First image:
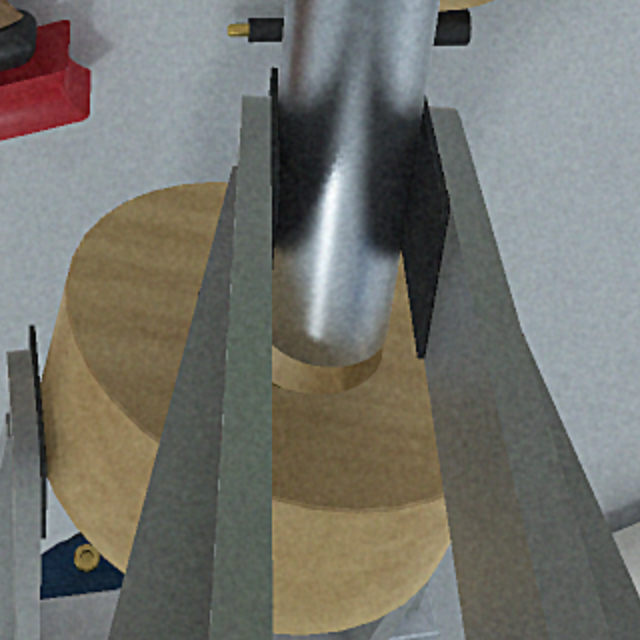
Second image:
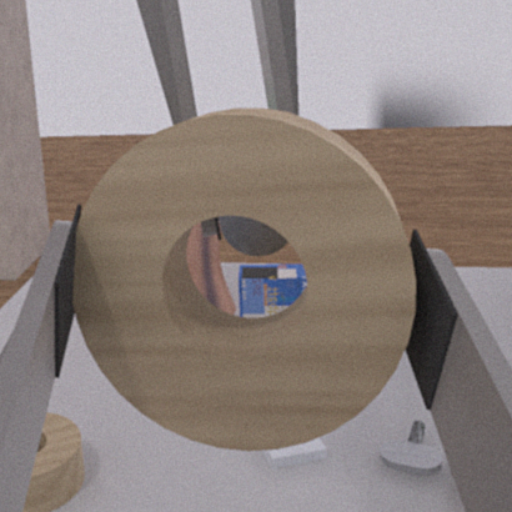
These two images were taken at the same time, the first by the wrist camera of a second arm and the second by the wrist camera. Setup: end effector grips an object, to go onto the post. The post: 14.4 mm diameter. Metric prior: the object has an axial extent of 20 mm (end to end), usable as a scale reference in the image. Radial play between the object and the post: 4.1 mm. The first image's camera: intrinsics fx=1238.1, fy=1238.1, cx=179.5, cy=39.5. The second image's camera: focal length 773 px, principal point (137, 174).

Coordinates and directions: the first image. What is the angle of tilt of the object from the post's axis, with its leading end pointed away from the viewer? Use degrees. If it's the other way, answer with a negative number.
3
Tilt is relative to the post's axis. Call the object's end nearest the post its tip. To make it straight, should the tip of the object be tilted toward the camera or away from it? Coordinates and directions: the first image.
The tip should be tilted 3° toward the camera.
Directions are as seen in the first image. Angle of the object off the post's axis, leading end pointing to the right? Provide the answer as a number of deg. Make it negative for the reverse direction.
11
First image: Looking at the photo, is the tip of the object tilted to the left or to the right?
To the right.
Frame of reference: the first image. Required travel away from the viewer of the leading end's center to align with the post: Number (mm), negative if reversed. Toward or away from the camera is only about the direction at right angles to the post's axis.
-5
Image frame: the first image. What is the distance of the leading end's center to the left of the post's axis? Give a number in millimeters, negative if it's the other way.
4
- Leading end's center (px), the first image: (290, 321)
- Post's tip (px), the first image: (323, 320)
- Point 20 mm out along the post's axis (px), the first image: (307, 446)
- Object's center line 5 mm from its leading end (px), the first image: (278, 352)
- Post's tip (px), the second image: (258, 218)
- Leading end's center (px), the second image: (248, 256)
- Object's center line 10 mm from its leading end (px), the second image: (241, 271)
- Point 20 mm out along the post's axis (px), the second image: (270, 242)
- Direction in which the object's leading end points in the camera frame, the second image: [0.26, -0.14, 0.96]
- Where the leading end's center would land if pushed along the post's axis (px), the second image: (245, 249)
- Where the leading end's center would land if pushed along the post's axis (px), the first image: (294, 285)
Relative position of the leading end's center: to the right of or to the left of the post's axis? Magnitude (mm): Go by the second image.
2 mm left
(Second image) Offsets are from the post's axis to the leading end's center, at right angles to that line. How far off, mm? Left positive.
2 mm
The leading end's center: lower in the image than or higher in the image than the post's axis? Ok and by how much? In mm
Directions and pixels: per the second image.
6 mm lower
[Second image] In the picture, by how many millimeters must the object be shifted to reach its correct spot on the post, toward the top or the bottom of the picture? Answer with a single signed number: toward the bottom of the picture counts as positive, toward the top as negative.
-6 mm
